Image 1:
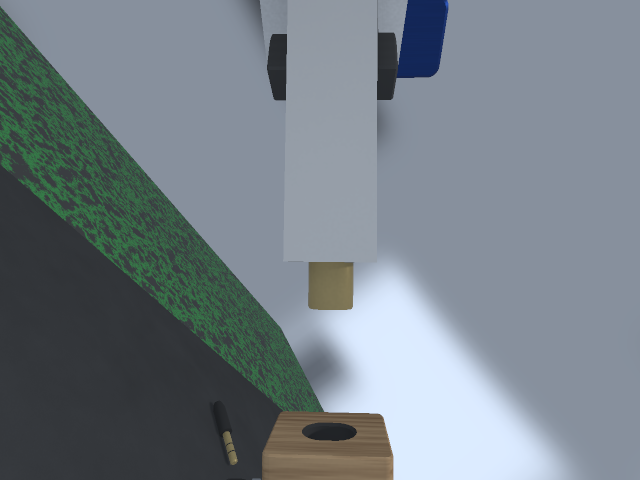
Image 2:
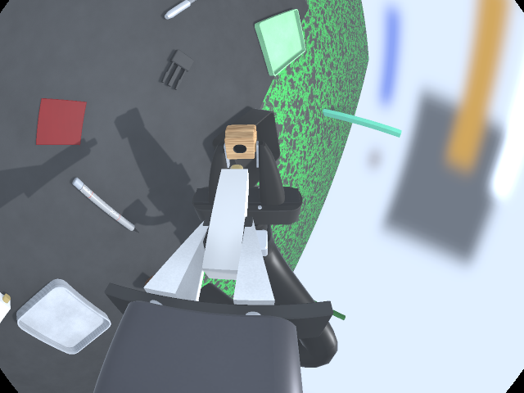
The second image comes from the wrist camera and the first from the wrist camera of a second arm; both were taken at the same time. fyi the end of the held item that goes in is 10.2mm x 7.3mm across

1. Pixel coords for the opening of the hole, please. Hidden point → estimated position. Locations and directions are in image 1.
x=329, y=431
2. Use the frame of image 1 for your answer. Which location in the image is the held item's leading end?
x=330, y=308
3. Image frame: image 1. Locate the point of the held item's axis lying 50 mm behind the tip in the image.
x=332, y=92
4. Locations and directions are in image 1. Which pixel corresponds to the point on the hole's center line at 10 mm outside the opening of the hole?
x=329, y=385
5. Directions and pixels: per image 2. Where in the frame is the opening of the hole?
x=239, y=149
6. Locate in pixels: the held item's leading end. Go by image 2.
x=236, y=168
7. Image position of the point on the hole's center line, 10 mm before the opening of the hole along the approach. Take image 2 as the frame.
x=238, y=155
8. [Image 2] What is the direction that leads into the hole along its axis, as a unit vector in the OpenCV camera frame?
[0.00, -0.72, 0.69]
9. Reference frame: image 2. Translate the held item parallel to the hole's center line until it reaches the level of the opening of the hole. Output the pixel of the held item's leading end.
x=239, y=149
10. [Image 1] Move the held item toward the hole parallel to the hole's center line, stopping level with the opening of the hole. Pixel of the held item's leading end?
x=329, y=431
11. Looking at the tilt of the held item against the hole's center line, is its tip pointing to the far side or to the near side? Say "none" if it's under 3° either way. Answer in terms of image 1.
none
